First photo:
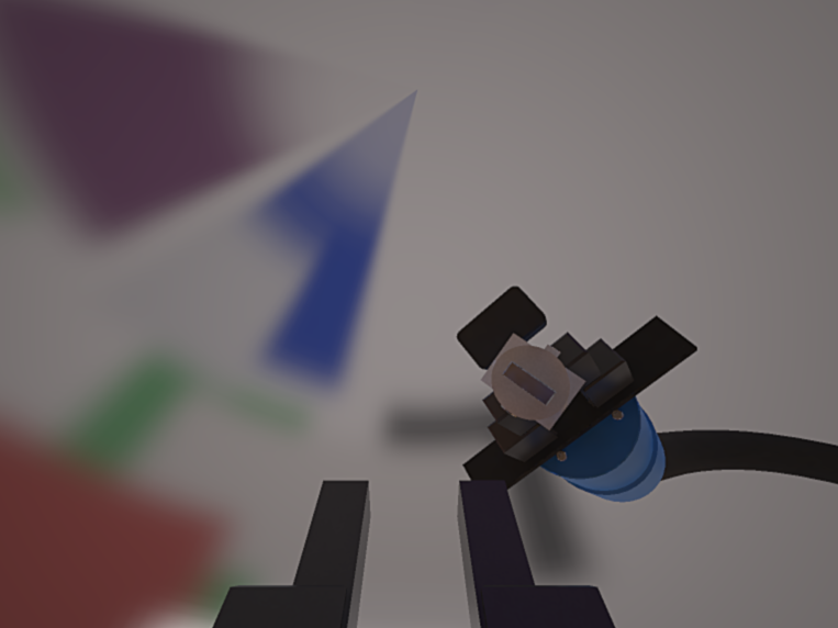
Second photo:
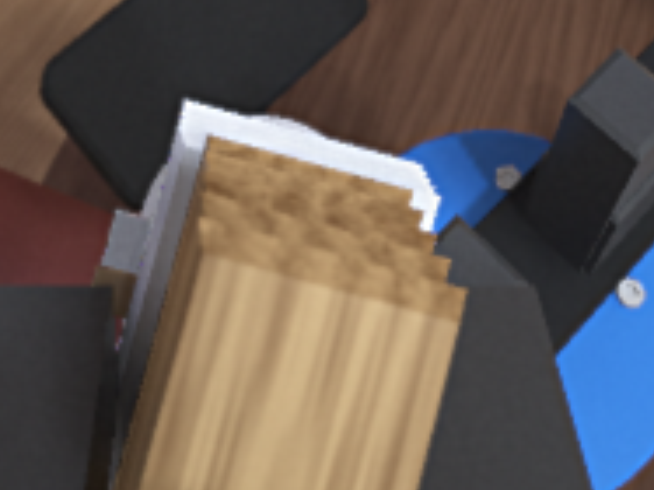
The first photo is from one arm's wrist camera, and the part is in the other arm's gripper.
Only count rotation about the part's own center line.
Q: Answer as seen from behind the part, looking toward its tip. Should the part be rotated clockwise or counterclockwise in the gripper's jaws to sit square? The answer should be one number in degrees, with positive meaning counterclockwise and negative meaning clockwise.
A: 15.2
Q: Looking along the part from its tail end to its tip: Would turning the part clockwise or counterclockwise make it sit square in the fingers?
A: Counterclockwise
